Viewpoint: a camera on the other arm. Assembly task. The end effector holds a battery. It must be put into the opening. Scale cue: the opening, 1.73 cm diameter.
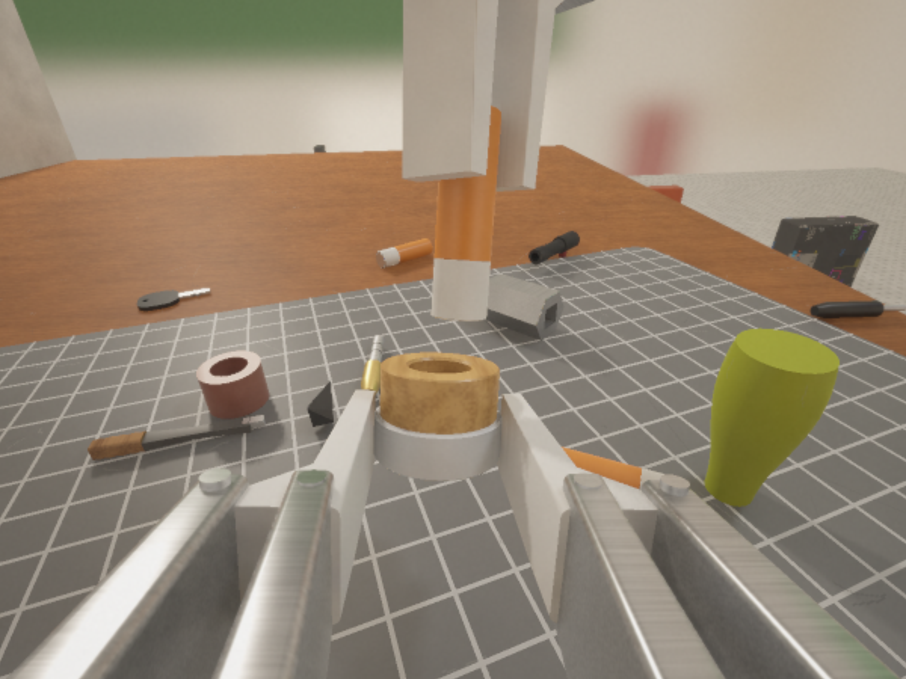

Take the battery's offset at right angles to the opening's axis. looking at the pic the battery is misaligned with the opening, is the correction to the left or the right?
to the left
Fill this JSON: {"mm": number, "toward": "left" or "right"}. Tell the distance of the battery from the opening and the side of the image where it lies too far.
{"mm": 4, "toward": "right"}
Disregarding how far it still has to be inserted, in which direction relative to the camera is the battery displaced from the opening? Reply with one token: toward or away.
toward
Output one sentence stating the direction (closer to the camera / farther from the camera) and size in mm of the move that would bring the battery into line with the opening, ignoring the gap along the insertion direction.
Move it 4 mm farther from the camera.
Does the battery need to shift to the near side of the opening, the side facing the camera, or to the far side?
far
